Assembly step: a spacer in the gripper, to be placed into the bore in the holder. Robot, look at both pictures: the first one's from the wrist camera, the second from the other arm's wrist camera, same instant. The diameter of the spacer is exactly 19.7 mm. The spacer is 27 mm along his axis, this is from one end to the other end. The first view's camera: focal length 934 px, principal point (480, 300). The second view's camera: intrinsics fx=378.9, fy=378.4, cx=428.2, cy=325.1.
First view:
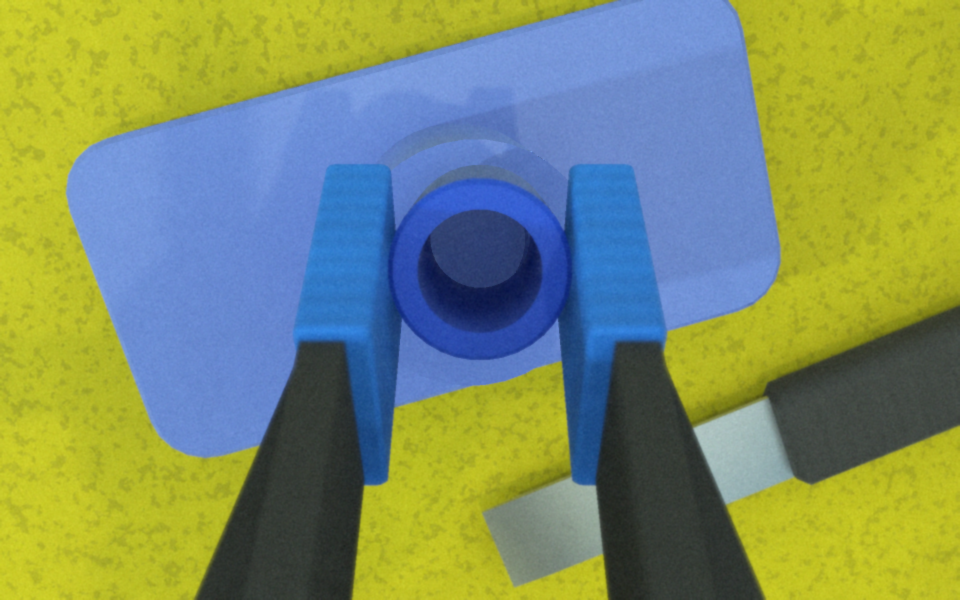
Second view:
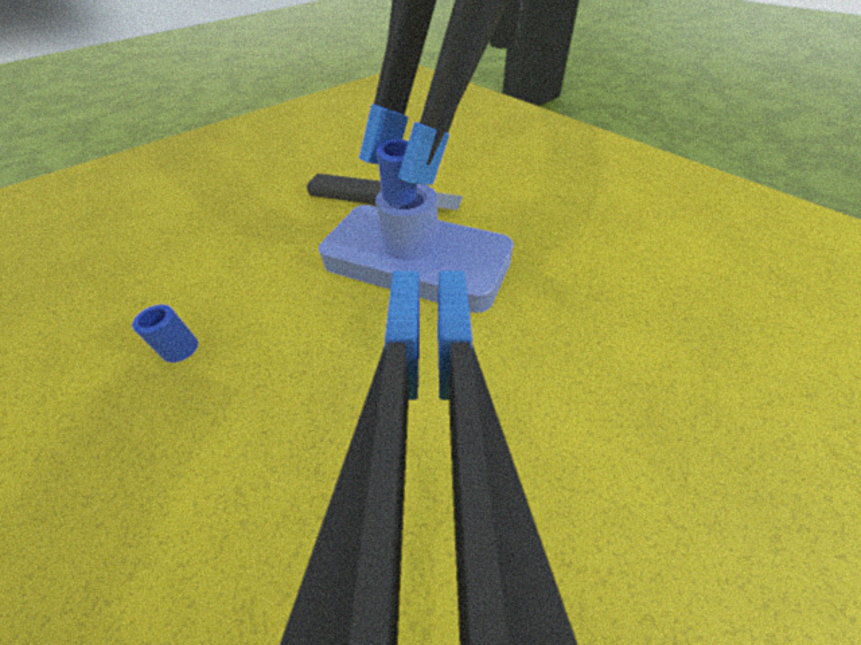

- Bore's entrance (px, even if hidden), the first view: (474, 266)
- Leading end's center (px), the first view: (480, 238)
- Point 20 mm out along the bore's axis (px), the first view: (490, 303)
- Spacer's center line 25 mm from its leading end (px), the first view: (480, 269)
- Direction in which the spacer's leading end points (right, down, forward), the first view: [0.00, -0.20, 0.98]
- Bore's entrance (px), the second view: (406, 197)
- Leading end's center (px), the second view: (399, 193)
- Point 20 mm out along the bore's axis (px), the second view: (403, 164)
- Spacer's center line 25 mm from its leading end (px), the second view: (396, 151)
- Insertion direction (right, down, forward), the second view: [0.04, 0.64, 0.76]
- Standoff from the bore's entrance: 5 mm
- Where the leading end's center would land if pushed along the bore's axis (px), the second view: (400, 201)
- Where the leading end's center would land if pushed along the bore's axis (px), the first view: (476, 232)
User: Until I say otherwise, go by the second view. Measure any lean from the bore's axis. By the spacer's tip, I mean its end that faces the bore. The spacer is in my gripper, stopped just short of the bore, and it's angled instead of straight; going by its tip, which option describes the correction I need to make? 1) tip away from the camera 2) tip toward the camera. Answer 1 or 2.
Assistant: 2
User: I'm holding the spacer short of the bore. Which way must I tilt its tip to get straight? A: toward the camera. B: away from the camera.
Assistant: A
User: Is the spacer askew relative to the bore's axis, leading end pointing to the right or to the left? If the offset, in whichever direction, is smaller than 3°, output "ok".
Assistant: ok
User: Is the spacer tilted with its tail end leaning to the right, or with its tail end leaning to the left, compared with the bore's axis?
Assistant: Right
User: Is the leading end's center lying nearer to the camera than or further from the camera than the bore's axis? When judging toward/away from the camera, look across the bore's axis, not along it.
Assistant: Nearer
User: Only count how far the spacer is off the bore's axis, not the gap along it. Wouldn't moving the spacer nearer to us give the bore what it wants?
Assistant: No
